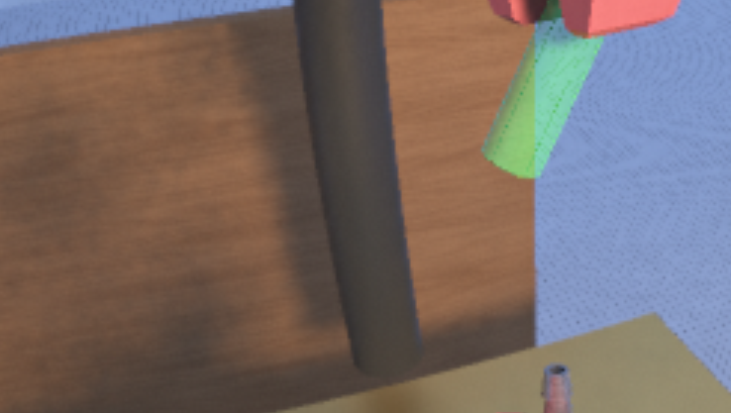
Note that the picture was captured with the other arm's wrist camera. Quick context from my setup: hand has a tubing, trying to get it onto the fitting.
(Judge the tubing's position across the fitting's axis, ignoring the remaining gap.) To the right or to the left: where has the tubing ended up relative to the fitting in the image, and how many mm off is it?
To the left, 5 mm
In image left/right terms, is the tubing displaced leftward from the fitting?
Yes
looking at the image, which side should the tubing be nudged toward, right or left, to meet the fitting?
right
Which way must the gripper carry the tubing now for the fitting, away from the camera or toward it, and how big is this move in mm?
Toward the camera, 1 mm.
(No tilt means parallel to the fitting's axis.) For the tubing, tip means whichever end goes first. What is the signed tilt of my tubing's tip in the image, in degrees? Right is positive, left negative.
-25°
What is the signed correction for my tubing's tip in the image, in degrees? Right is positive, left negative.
25°
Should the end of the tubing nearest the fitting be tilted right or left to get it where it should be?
right
